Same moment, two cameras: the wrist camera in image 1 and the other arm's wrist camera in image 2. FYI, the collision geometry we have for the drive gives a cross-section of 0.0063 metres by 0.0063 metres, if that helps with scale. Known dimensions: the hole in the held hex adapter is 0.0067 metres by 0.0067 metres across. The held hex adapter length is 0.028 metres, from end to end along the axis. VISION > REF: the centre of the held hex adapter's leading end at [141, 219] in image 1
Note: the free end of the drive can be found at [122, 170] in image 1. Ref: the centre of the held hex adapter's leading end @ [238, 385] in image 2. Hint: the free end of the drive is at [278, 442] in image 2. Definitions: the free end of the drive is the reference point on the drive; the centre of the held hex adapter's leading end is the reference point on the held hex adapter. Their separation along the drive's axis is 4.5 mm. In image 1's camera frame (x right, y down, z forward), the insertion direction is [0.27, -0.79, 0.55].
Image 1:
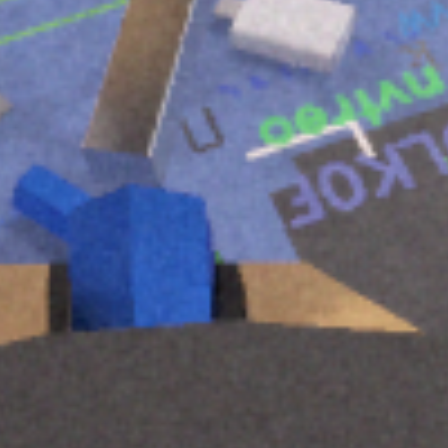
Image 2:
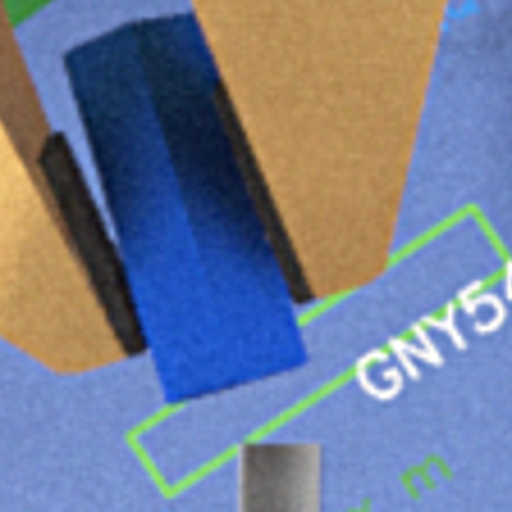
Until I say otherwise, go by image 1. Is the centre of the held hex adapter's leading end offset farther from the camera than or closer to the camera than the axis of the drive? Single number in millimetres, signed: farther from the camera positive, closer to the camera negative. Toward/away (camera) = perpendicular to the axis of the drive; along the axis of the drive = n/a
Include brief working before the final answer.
Image 1: leading end at [141, 219], drive at [122, 170]
Image 2: leading end at [238, 385], drive at [278, 442]
Let g be the gap along the axis, d the offset away from image 1's camera, and s the offset to the right in image 1
s ≈ 2.8 mm
In image 1 it looks 3.5 mm out along the axis: 0.9 g + 0.44 d - 0.01 s = 3.5
In image 2 it looks 4.5 mm out along the axis: 1.0 g = 4.5
Solving: g = 4.5 mm, d = -1.2 mm
=> -1.2
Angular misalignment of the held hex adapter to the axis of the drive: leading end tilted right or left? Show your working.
Leading end at [141, 219]
10 mm back along its center line: [145, 329]
If it were straight, that would be at [111, 329]
The difference has a component of 33.2 px right
At about 12.4 px/mm, that's 33.2 / 12.4 = 2.7 mm
Its back end leans asin(2.7 / 10) = 16° that way, so its leading end points left
=> Left
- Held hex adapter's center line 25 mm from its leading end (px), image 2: [146, 79]
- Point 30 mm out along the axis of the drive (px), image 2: [278, 61]
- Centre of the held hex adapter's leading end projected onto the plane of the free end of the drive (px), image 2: [239, 442]
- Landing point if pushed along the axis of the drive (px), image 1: [154, 173]
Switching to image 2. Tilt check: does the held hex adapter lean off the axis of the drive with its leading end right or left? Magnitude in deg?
Right, 17°
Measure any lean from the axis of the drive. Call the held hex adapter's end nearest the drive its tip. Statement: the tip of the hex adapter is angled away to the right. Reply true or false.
true
